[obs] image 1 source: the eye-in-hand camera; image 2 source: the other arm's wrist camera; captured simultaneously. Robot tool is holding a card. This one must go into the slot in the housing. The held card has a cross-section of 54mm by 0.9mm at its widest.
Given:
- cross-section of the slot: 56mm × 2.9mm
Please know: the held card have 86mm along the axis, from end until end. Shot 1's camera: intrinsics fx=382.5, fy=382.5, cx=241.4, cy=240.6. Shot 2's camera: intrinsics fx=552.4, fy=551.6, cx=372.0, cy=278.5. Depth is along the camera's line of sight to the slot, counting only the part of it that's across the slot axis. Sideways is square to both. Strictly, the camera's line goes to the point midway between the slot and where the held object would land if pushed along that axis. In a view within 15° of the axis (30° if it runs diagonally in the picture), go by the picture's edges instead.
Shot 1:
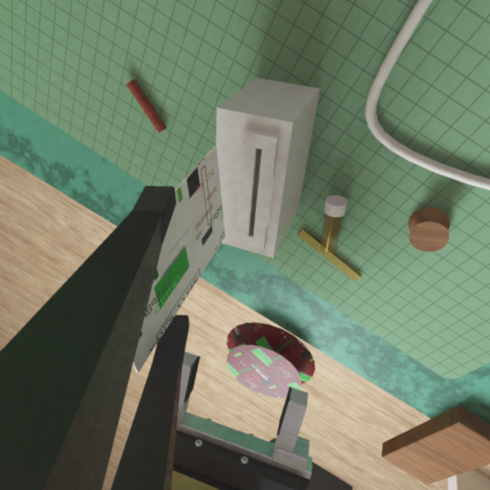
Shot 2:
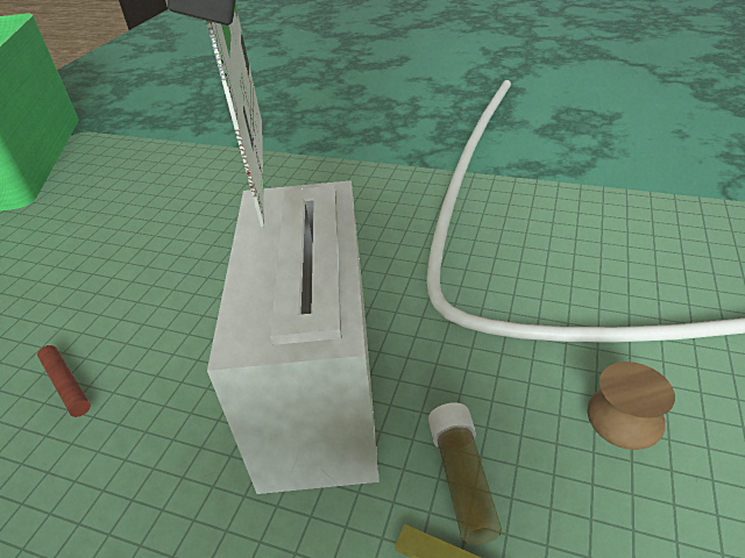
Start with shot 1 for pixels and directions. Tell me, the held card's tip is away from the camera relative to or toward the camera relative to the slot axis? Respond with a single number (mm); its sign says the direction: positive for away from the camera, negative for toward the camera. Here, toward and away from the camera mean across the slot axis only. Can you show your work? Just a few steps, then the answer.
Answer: Shot 1: leading end at [220, 195], slot at [254, 196]
Shot 2: leading end at [261, 168], slot at [307, 248]
Let g be the gap along the axis, d the offset away from shot 1's camera, and s the offset to the right in shot 1
s ≈ -14.2 mm
In shot 1 it looks 9.4 mm out along the axis: 0.58 g + 0.82 d + 0.05 s = 9.4
In shot 2 it looks 25.4 mm out along the axis: 0.8 g - 0.48 d - 0.35 s = 25.4
Solving: g = 23.1 mm, d = -4.0 mm
So: -4.0
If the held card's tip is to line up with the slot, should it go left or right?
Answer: right
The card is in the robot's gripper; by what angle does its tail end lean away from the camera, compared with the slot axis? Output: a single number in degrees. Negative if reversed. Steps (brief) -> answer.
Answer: Leading end at [220, 195]
50 mm back along its center line: [171, 261]
If it were straight, that would be at [170, 253]
The difference has a component of 6.2 px away from the camera
At about 1.61 px/mm, that's 6.2 / 1.61 = 3.9 mm
Its tail end leans asin(3.9 / 50) = 4° that way, so its leading end points toward the camera
So: +4
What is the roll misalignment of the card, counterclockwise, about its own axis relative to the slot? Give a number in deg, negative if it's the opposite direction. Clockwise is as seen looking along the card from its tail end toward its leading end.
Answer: +4
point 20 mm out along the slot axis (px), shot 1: [241, 214]
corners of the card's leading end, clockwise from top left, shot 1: [215, 148], [217, 148], [225, 234], [223, 234]
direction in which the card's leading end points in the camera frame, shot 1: [0.36, -0.63, 0.69]
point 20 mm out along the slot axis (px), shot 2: [297, 192]
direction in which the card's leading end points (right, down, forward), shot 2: [0.06, 0.69, 0.72]
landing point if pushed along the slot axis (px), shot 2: [275, 232]
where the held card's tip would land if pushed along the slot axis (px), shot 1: [237, 175]
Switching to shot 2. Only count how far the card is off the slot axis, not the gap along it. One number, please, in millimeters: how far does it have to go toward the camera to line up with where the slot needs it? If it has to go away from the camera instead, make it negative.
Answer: +11.9 mm
